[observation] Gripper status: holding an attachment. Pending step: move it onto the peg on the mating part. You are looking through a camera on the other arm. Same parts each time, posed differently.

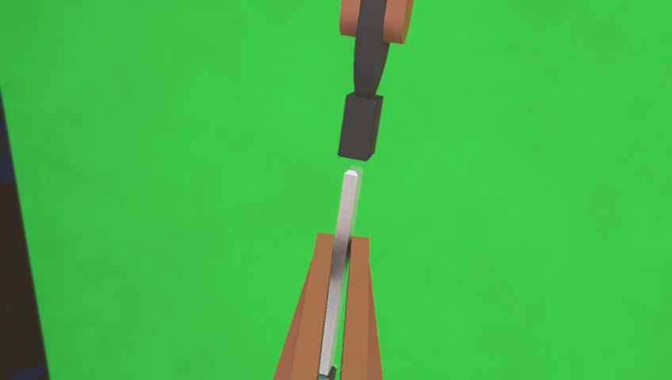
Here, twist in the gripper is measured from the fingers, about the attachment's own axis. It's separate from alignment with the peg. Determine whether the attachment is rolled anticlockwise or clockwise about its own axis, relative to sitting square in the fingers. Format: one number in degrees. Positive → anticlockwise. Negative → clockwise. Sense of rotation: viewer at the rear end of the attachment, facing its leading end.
0

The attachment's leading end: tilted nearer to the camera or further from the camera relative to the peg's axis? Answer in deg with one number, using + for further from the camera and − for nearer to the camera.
0

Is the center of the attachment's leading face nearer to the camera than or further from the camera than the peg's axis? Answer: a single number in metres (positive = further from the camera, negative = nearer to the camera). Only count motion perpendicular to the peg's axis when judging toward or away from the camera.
0.000

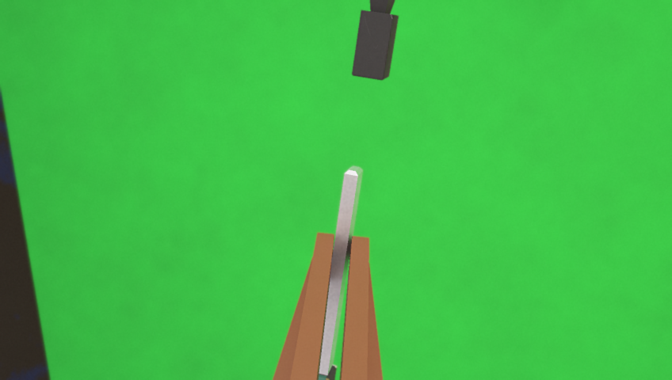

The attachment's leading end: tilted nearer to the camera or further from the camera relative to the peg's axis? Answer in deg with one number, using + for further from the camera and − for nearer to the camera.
-1

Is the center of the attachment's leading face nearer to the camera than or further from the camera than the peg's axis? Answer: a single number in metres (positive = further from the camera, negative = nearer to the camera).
-0.001

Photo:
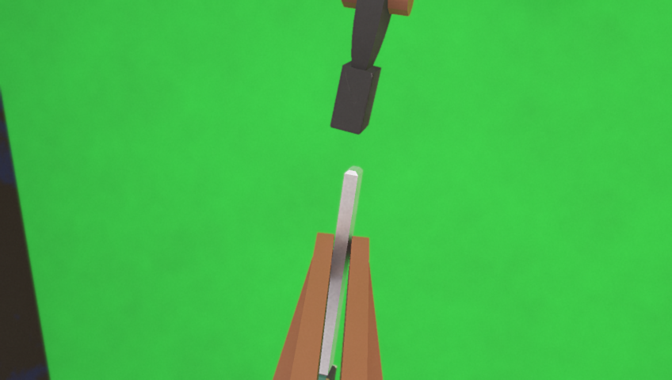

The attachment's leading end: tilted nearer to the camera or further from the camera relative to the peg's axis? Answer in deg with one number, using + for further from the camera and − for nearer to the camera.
4

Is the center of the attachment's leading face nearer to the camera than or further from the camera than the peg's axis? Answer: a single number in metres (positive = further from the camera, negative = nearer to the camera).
-0.002

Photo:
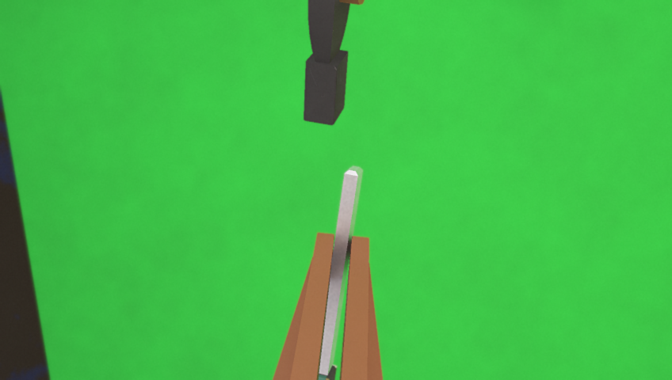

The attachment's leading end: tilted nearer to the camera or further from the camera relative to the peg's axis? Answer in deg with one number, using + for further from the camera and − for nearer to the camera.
16

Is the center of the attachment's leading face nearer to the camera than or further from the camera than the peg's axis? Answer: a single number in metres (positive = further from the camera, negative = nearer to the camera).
-0.001

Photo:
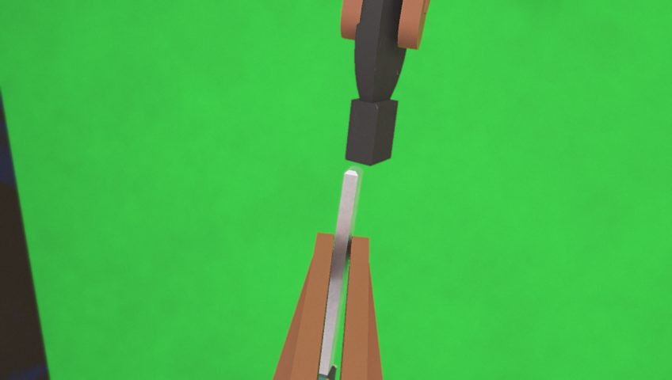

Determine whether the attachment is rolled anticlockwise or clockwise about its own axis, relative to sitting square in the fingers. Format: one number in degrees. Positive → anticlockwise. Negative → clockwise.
-18

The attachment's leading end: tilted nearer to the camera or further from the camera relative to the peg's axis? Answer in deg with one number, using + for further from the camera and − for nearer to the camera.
2

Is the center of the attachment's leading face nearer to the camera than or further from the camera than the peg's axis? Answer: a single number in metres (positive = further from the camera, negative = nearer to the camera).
0.000

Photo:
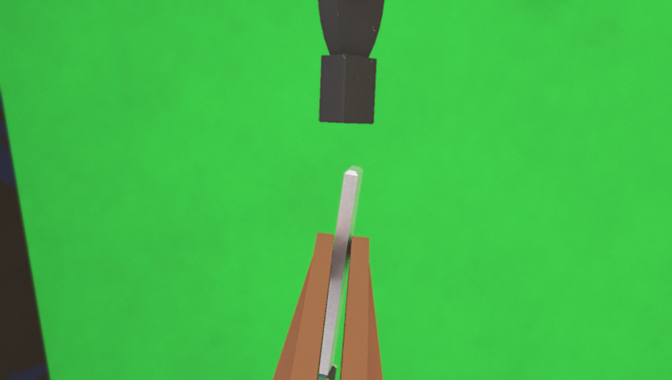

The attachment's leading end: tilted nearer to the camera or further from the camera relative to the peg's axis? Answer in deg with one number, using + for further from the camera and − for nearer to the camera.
-9

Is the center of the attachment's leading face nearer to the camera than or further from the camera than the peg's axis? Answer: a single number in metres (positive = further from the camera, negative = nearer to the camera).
-0.011

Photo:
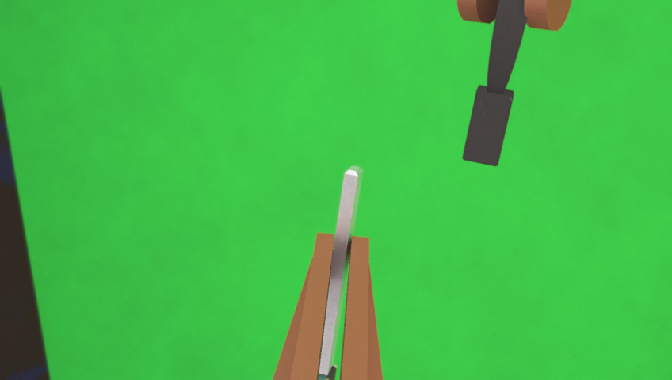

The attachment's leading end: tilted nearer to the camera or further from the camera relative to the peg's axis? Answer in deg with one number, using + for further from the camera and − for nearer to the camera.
2

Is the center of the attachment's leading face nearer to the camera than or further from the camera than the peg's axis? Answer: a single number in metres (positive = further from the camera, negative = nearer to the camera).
-0.015

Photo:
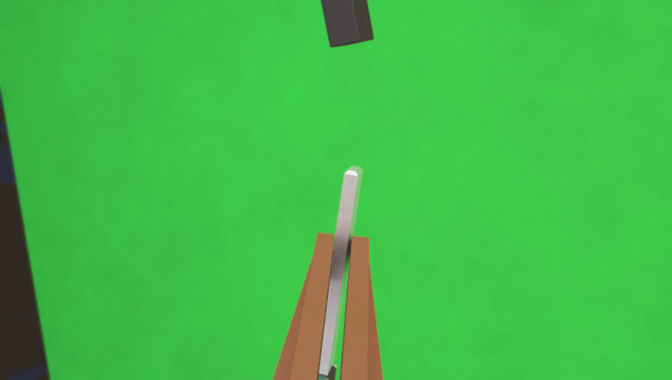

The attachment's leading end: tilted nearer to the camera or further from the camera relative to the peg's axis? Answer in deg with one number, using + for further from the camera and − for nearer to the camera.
-4

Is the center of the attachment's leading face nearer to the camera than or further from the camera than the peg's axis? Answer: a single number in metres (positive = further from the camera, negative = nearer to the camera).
-0.004
